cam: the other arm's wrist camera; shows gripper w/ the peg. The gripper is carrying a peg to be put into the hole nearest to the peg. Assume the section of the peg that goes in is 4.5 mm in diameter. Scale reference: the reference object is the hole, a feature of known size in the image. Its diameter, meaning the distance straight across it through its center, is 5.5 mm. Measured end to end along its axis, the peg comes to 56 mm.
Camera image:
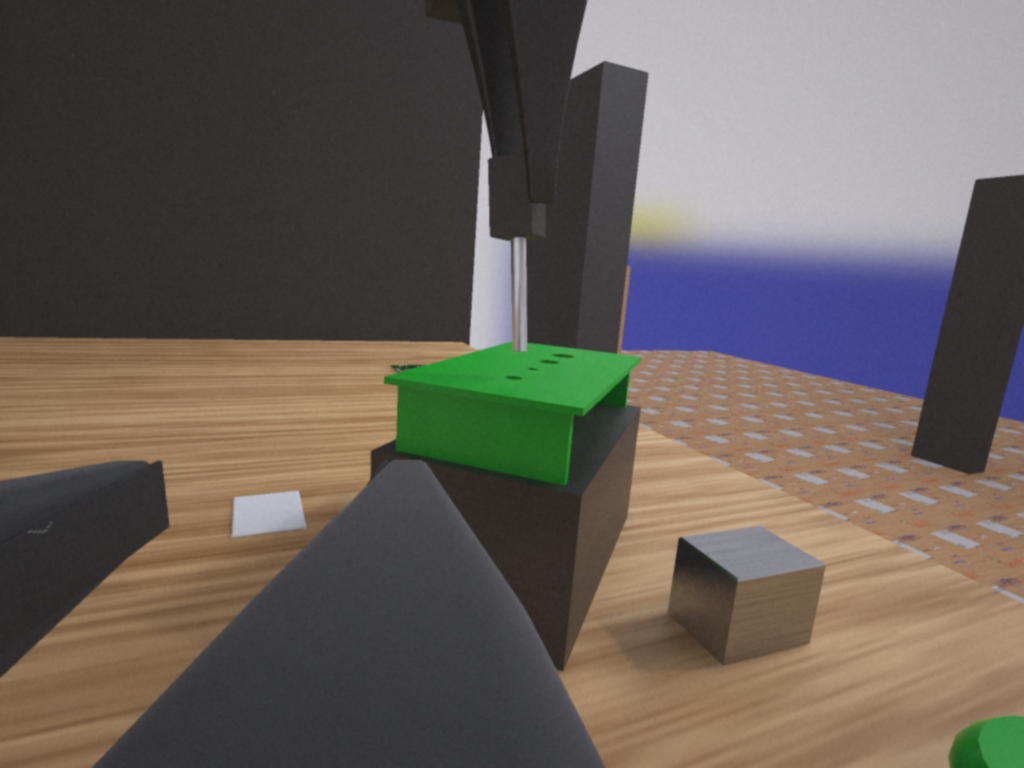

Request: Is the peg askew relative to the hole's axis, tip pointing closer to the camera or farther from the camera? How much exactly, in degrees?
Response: Closer, 2.3°

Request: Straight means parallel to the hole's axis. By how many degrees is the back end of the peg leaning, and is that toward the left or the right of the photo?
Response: 5.2°, toward the left.

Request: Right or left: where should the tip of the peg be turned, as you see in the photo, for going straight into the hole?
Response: left

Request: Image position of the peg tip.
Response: (519, 351)

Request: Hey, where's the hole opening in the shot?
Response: (513, 377)

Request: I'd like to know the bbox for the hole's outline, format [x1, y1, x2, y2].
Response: [504, 376, 522, 379]

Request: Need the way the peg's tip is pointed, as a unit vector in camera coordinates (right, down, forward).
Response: [0.02, 0.99, 0.17]

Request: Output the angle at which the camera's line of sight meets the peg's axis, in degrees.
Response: 83.8°

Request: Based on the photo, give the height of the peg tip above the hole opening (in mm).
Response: 8.7 mm

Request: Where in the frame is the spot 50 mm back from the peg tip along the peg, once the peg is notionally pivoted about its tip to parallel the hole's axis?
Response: (532, 180)

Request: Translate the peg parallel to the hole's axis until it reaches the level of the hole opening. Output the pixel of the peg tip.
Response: (517, 379)

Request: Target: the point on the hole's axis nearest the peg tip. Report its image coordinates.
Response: (515, 350)
